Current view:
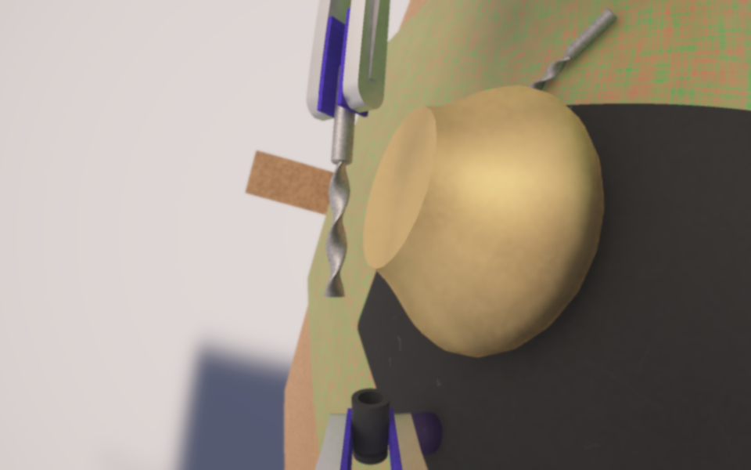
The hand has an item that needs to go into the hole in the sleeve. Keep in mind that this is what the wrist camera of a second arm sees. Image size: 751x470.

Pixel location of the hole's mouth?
(370, 397)
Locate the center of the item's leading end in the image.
(334, 296)
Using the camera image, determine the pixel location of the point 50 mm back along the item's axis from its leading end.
(344, 115)
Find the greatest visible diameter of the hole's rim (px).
25 px
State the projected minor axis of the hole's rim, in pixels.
13 px
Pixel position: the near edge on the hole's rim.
(371, 404)
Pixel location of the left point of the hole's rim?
(358, 397)
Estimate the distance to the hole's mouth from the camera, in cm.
9.4 cm
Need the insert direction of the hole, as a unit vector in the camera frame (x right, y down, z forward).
[-0.01, 1.00, 0.05]
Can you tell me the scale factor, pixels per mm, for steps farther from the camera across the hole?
1.8
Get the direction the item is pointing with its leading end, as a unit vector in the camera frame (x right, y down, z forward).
[-0.05, 1.00, 0.03]
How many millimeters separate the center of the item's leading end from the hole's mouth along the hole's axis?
29 mm
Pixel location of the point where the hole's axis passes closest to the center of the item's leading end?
(371, 301)
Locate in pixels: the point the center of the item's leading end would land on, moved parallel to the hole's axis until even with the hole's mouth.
(336, 387)
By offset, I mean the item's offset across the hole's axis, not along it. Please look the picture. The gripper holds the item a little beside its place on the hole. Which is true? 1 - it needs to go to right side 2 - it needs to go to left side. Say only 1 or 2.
1
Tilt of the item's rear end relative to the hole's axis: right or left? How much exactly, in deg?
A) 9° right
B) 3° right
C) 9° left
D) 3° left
B
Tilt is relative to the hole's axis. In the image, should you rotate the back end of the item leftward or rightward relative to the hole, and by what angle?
Leftward, 3°
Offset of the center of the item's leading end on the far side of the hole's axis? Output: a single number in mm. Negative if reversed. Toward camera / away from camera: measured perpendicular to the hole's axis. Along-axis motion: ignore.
6
